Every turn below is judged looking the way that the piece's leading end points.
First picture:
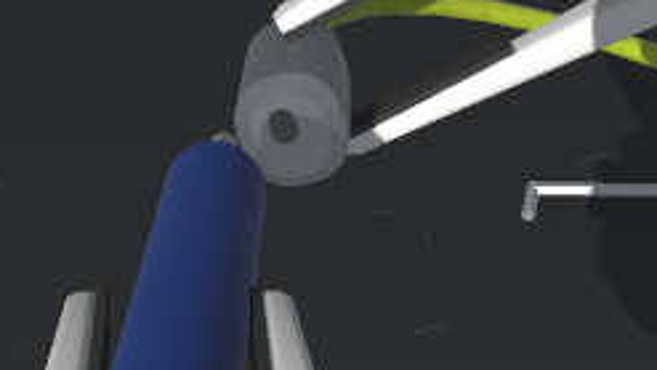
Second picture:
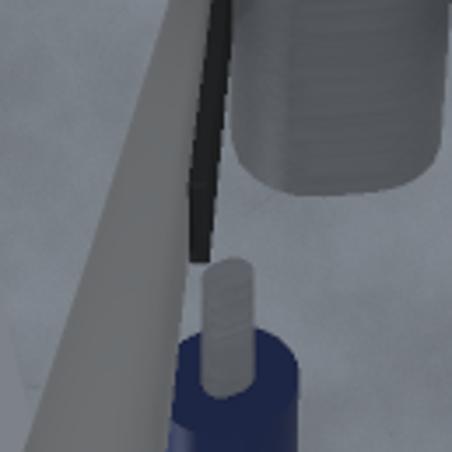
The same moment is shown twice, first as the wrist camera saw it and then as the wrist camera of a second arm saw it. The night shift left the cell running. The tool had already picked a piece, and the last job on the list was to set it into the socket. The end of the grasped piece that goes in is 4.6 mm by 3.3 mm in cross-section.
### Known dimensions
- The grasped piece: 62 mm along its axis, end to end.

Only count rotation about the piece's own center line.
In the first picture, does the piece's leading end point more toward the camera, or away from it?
Away
